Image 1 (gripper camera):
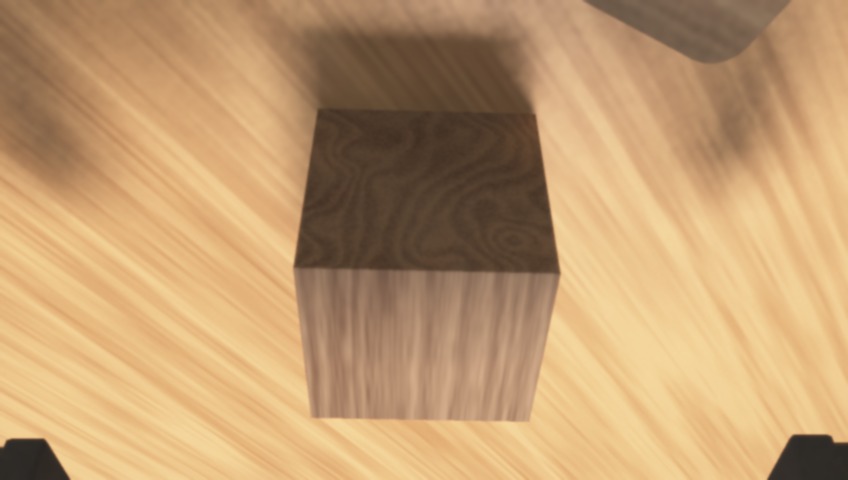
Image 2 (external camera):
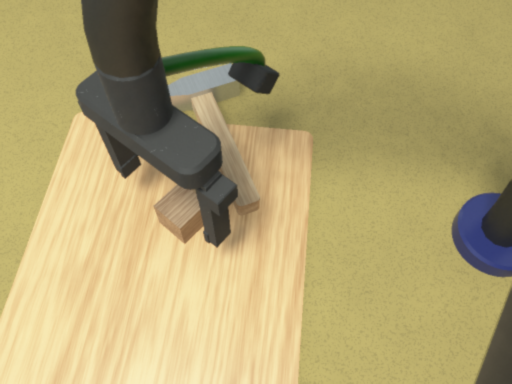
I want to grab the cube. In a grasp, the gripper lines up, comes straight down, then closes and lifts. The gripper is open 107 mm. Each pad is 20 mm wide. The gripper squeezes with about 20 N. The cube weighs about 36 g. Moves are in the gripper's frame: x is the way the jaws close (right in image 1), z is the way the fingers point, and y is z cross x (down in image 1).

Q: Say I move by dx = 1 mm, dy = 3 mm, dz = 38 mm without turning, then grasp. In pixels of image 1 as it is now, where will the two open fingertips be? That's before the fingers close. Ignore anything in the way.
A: [144, 302] and [710, 299]

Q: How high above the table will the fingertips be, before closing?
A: 18 mm

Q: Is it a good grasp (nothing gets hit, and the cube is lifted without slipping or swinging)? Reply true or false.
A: true
